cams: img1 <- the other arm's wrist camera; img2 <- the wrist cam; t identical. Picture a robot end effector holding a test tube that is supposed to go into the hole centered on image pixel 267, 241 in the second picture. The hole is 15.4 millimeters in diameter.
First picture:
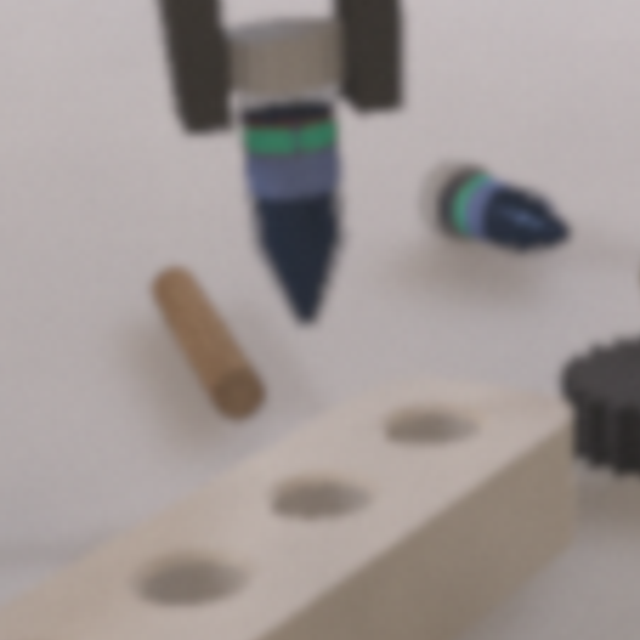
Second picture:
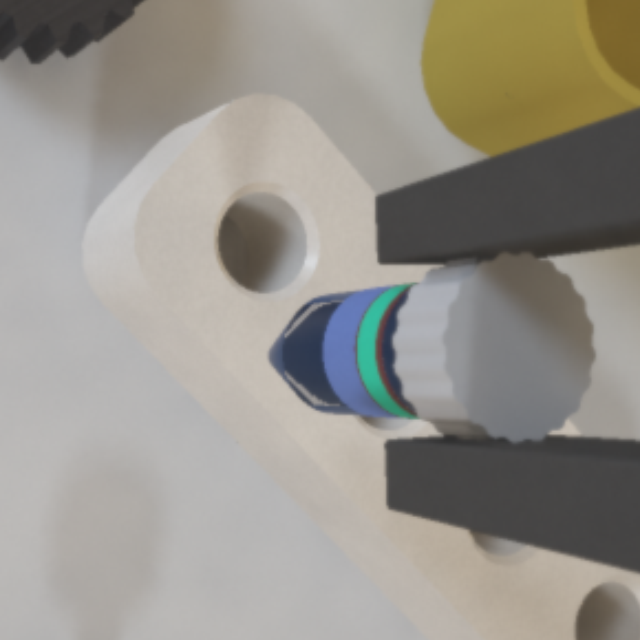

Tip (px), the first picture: (307, 324)
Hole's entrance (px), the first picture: (432, 423)
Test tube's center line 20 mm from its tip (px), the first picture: (296, 199)
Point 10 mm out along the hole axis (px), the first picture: (428, 363)
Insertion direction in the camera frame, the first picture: [0.08, 0.90, 0.43]
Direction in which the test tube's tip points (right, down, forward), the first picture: [0.08, 0.90, 0.43]
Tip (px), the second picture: (280, 355)
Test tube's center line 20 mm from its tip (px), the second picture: (366, 352)
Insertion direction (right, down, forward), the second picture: [-0.37, 0.02, 0.93]
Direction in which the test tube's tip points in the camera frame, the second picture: [-0.37, 0.02, 0.93]
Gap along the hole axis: 16.4 mm
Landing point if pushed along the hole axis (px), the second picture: (223, 358)
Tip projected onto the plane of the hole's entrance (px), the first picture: (316, 421)
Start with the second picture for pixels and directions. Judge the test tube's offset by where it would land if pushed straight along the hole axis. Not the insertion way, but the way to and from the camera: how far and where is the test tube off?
9.9 mm too close to the camera
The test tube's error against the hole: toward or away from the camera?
Toward
